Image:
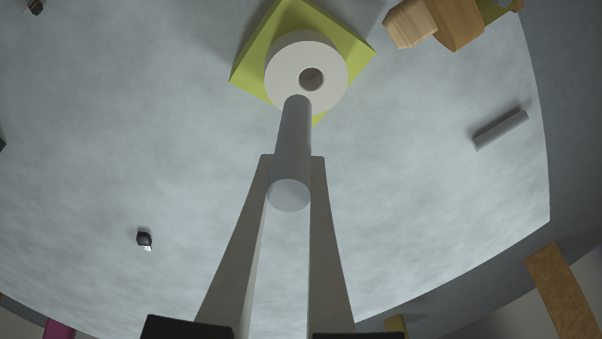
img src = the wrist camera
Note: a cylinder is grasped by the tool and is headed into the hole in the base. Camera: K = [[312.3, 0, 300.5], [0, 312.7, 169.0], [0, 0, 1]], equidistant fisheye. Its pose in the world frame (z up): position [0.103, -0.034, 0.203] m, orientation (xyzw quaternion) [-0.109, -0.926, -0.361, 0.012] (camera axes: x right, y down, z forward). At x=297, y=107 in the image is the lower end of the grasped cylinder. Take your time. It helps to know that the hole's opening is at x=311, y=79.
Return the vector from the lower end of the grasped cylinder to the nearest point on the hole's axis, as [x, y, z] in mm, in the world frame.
[-10.1, 0.8, 0.0]
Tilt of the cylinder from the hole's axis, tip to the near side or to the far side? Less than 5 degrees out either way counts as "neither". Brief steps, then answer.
Tip at x=297, y=107
50 mm back along its center line: x=291, y=168
If it were straight, that would be at x=310, y=180
The difference has a component of 14.1 px to the near side
At about 2.12 px/mm, that's 14.1 / 2.12 = 6.7 mm
Its back end leans asin(6.7 / 50) = 8° that way, so its tip points to the far side
Answer: far side
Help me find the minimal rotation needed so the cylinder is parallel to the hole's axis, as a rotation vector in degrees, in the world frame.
[-8, -6, 0]
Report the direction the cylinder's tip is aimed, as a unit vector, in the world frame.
[-0.11, 0.13, -0.99]
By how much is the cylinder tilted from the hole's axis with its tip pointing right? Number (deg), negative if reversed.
6
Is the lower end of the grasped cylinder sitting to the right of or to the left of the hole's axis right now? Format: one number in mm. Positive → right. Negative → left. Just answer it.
-10.0
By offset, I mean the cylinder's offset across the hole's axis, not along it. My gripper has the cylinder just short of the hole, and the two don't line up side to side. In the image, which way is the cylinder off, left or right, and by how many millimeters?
Left, 10.0 mm
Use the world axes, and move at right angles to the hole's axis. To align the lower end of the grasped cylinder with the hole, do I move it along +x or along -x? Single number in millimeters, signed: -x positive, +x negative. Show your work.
Move right ≈ 10.0 mm, along [-1.00, -0.02, 0.00]
Move to the far side ≈ 1.0 mm, along [-0.02, 1.00, 0.00]
x: 10.0 × -1.0 + 1.0 × -0.02 = -10.0 mm
Answer: 10.0
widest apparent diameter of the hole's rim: 25 px
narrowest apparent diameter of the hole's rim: 22 px
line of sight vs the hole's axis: 27 degrees
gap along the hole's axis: 27.8 mm
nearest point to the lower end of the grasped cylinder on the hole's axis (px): x=318, y=104
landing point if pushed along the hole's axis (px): x=293, y=81
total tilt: 10 degrees
